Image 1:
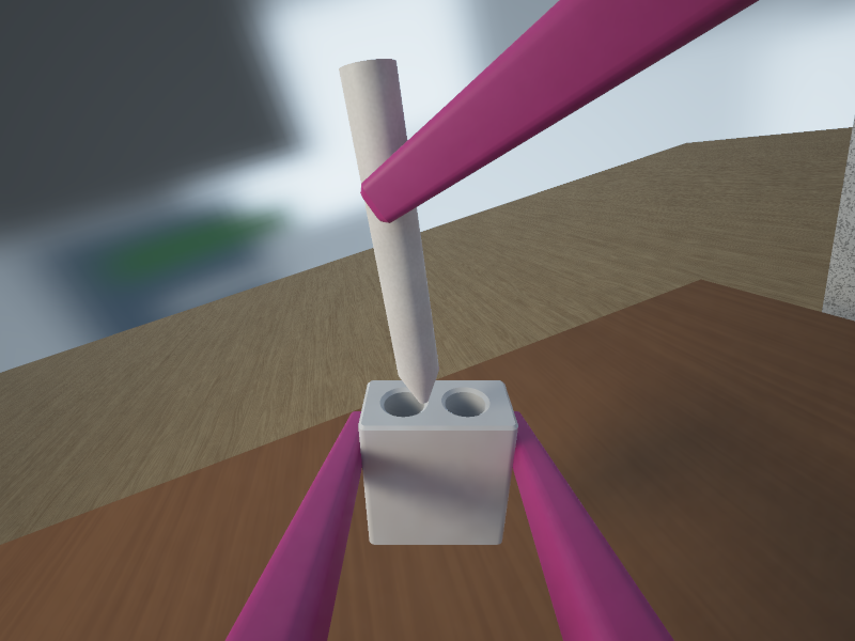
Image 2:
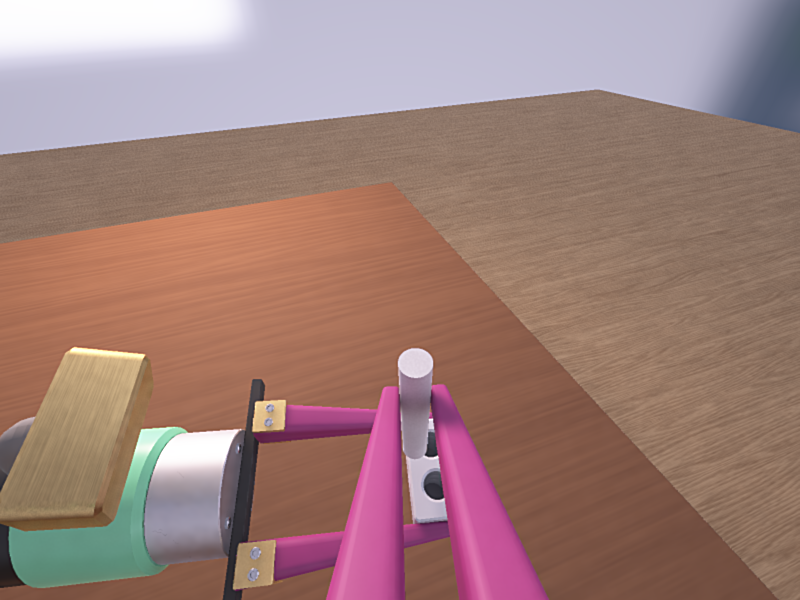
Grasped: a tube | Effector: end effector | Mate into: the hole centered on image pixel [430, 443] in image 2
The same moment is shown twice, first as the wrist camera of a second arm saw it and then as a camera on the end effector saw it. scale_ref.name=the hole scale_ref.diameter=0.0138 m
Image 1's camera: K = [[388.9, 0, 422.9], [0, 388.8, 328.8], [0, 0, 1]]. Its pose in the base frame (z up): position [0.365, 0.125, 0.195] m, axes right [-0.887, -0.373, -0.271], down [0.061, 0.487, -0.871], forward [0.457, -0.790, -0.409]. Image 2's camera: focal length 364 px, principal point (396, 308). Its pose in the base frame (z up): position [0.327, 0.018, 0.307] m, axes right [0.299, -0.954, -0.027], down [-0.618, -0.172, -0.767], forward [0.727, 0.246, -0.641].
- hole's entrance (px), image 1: (404, 401)
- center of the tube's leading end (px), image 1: (423, 400)
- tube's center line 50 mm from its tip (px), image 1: (396, 237)
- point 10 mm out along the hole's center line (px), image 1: (403, 376)
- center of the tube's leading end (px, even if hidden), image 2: (414, 455)
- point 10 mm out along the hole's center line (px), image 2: (431, 438)
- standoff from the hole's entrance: 7.7 mm
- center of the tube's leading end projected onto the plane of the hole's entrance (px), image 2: (414, 458)
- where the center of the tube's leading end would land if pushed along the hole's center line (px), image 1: (423, 420)
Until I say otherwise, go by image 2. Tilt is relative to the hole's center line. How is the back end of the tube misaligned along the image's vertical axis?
Tilted up
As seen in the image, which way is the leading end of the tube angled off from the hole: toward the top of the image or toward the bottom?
bottom
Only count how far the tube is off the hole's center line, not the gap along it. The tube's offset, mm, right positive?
-9.1 mm
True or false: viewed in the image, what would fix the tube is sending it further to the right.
True
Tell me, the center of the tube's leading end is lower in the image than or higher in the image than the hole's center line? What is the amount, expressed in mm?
lower, 7.4 mm
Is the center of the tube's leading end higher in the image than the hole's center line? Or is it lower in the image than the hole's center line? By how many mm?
lower, 7.4 mm
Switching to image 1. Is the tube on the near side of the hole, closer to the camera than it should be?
Yes
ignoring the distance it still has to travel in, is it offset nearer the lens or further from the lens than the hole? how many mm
nearer the lens, 10.0 mm
